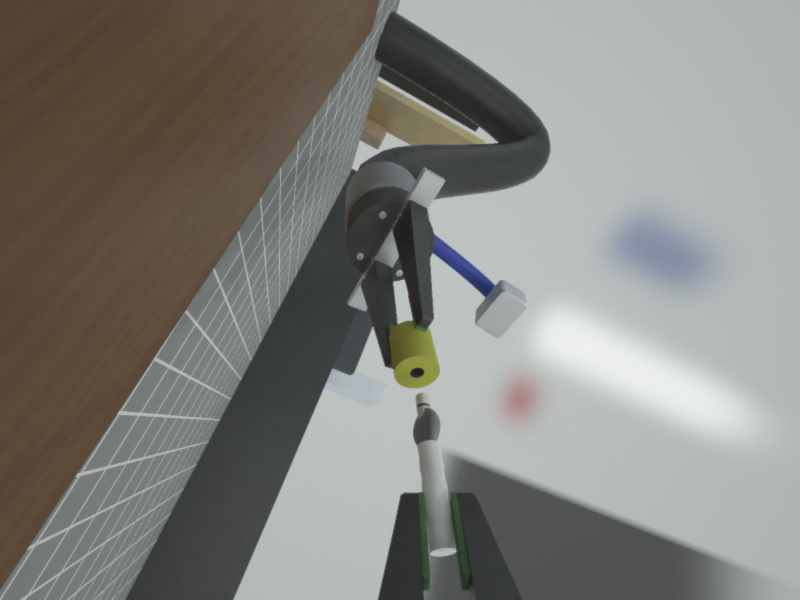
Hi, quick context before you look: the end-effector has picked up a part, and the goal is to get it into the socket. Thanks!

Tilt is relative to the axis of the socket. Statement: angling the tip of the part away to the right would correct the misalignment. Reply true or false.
false

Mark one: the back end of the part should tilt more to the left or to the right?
right

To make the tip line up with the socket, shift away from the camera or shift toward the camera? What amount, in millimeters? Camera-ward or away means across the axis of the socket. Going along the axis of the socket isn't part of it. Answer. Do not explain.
1.2 mm toward

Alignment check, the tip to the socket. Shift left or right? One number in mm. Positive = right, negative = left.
-0.1

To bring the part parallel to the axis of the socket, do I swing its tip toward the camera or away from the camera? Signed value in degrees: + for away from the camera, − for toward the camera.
+5

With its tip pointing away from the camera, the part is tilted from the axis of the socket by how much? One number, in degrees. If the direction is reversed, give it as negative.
-5

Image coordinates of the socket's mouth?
(417, 372)

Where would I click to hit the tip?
(421, 396)

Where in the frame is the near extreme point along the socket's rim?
(416, 368)

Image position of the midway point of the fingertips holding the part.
(437, 498)

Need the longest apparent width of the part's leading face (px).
13

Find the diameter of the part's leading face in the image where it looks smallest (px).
8

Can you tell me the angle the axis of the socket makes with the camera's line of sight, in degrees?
48

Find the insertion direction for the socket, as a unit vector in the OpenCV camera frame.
[-0.11, -0.59, 0.80]

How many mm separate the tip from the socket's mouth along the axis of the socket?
12.0 mm

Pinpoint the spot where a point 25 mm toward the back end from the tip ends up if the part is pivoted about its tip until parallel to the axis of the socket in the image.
(432, 452)

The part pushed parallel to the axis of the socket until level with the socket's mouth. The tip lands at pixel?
(417, 374)
